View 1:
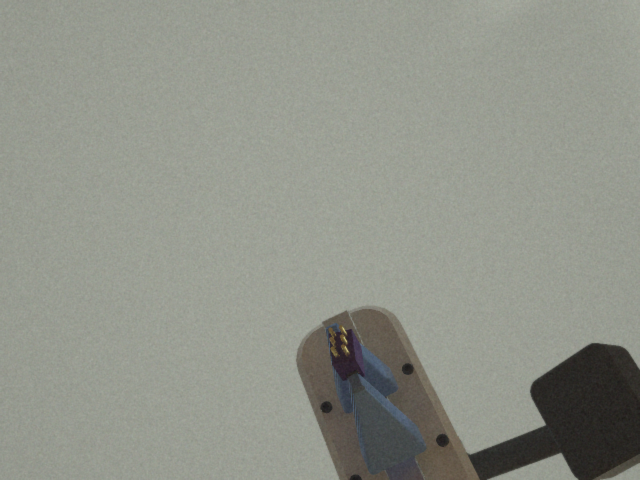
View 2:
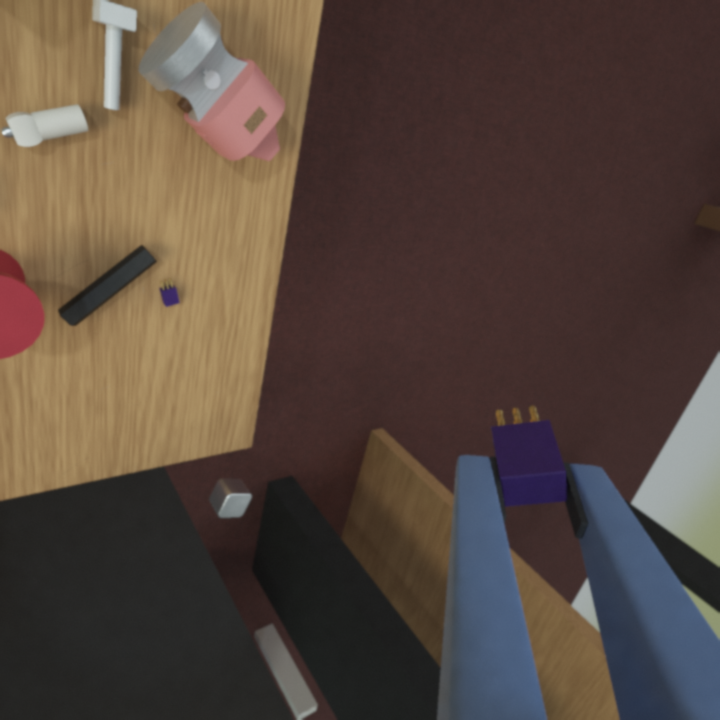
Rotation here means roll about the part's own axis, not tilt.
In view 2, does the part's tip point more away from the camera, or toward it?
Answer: away
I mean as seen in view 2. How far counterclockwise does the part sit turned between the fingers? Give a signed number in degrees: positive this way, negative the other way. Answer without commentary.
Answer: 15
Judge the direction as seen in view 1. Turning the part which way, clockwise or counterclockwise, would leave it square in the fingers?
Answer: counterclockwise
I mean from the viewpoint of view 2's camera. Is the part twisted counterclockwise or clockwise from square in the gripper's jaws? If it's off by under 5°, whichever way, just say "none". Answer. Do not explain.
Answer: counterclockwise
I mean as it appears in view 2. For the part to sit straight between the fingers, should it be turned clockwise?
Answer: yes
